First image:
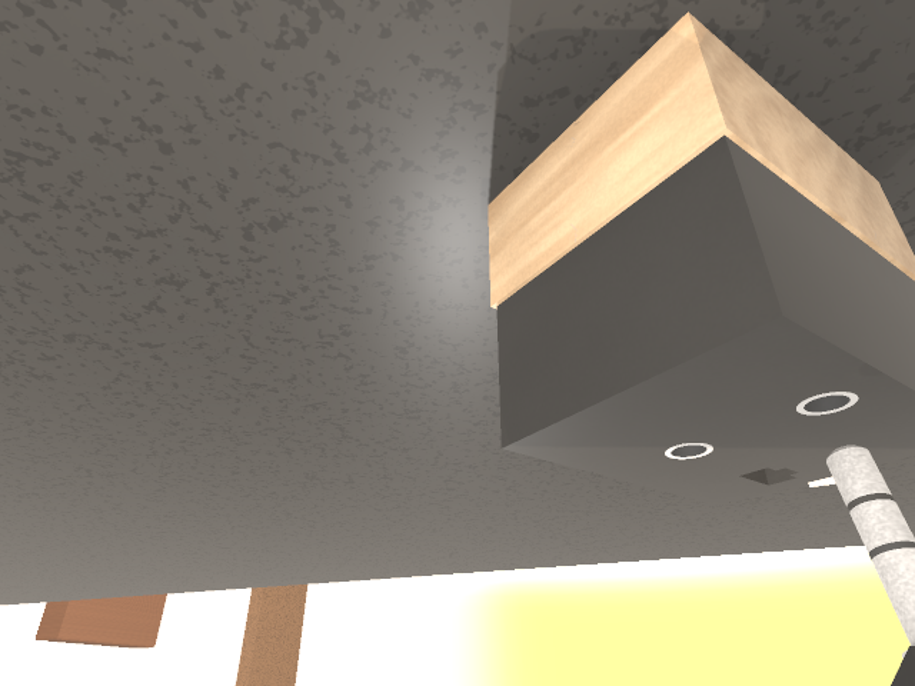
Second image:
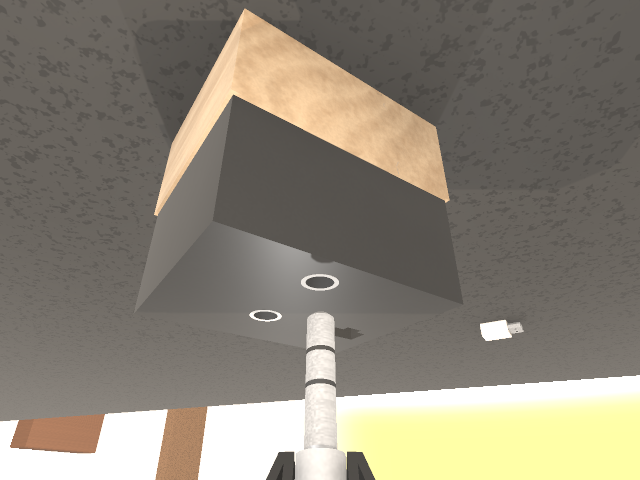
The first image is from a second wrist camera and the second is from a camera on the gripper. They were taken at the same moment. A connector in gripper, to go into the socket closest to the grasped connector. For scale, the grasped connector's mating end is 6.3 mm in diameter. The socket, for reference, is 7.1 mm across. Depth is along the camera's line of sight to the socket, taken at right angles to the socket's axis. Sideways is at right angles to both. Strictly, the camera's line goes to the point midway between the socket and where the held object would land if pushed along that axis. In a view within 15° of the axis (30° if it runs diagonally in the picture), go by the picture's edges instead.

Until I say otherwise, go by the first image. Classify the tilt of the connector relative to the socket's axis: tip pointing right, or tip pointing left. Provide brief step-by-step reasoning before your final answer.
Tip at [844, 452]
20 mm back along its center line: [905, 574]
If it were straight, that would be at [888, 581]
The difference has a component of 18.1 px right
At about 8.2 px/mm, that's 18.1 / 8.2 = 2.2 mm
Its back end leans asin(2.2 / 20) = 6° that way, so its tip points left
Answer: Left
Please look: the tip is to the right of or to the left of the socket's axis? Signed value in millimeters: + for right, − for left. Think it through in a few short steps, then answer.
Tip at [844, 452], socket at [826, 403]
Gap along the axis ≈ 8.8 mm
Pushed straight in, it lands at [828, 403]
Its miss has a component of 1.8 px right
Scale that way ≈ 6.69 px/mm
Offset = 1.8 / 6.69 = 0.3 mm
Answer: 0.3
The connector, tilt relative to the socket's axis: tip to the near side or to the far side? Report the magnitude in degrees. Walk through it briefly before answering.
If it were straight, the connector would be seen about 73° from end-on
It's seen about 64° from end-on
Its back end leans 73 - 64 = 9° to the near side, so its tip points to the far side
Answer: Far side, 9 degrees
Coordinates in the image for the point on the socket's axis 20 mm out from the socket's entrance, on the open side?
[866, 520]
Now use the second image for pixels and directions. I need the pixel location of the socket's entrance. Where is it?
[319, 282]
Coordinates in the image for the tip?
[320, 316]
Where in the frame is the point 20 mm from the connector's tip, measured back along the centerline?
[320, 401]
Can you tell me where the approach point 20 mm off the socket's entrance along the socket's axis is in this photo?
[319, 364]
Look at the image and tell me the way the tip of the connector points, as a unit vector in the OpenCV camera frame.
[0.00, -0.75, 0.66]
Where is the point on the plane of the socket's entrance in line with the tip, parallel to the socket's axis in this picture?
[320, 282]
